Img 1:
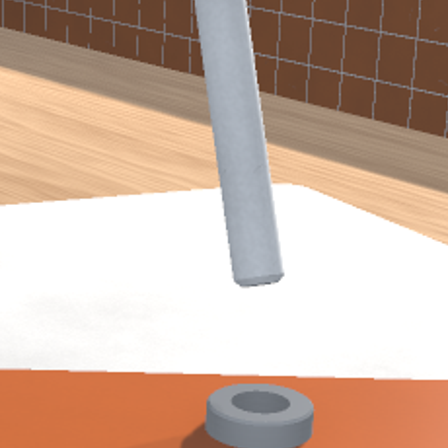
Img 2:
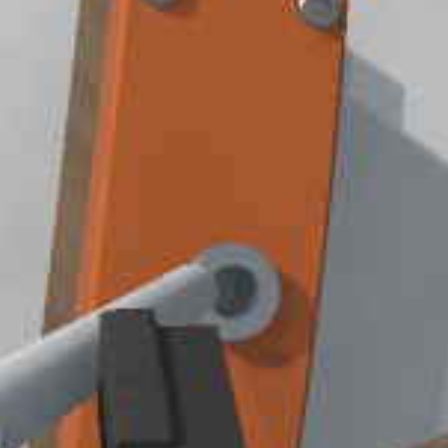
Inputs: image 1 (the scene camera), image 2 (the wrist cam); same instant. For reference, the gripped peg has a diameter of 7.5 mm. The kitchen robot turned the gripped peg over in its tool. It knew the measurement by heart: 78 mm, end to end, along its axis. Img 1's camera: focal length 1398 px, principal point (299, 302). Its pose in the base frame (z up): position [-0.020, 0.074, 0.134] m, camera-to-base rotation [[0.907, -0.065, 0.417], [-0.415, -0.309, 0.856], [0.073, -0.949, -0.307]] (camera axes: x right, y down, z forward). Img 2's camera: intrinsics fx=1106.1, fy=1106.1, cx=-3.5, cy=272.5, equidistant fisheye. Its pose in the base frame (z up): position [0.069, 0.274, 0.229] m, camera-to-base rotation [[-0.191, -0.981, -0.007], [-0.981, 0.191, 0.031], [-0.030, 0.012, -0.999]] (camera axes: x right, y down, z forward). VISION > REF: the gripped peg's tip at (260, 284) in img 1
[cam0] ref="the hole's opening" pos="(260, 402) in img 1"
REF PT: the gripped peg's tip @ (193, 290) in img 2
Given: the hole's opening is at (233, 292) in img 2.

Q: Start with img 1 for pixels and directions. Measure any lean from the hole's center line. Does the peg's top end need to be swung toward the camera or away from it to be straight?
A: The top end needs to be swung toward the camera.
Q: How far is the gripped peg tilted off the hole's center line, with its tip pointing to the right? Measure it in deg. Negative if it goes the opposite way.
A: 12
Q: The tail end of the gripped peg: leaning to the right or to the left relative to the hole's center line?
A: Left
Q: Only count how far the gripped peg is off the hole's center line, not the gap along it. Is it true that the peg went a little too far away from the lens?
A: Yes
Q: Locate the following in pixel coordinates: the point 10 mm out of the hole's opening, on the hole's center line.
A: (265, 336)
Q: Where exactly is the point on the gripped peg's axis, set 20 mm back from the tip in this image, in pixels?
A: (241, 149)
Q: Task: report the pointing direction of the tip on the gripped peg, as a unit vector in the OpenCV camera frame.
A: [0.14, 0.99, -0.04]
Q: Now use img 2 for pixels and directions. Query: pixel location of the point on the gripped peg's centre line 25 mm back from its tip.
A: (144, 321)
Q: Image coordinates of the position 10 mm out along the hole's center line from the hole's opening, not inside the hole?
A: (246, 294)
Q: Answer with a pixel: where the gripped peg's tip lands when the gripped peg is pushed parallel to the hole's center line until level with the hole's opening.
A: (179, 287)
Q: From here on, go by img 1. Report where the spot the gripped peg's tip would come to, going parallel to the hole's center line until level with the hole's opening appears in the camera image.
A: (253, 380)
